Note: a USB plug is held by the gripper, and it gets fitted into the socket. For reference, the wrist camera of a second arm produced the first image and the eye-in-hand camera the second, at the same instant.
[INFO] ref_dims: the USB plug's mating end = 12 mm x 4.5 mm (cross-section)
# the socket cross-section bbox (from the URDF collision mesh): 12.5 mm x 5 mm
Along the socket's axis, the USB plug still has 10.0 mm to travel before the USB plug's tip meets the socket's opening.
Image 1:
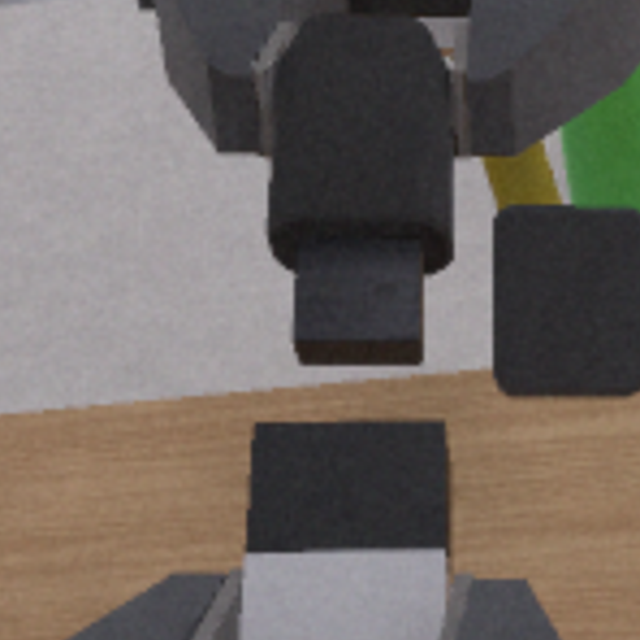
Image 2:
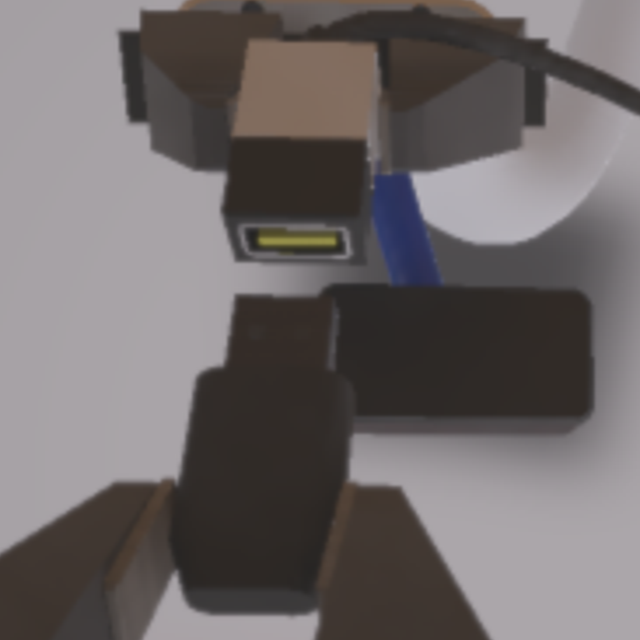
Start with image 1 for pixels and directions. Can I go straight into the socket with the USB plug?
Yes. It's lined up and straight, so guide it straight in.

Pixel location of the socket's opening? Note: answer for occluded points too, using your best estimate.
(356, 444)

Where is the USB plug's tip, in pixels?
(358, 353)

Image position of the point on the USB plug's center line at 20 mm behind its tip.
(363, 184)

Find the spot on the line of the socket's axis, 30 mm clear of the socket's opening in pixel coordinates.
(364, 185)

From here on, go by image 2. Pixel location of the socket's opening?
(295, 241)

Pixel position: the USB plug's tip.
(287, 304)

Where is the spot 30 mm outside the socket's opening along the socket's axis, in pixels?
(269, 447)

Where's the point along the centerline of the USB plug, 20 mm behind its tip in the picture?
(269, 447)

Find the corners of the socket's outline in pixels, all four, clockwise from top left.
(241, 226), (343, 229), (347, 255), (249, 253)

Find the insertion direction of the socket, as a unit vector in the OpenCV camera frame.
[0.00, -0.88, 0.48]

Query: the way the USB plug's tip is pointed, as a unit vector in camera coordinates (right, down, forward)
[0.00, -0.88, 0.48]

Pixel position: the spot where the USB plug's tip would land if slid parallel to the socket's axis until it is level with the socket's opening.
(295, 241)

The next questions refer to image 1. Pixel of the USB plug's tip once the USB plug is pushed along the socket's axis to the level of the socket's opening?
(356, 445)
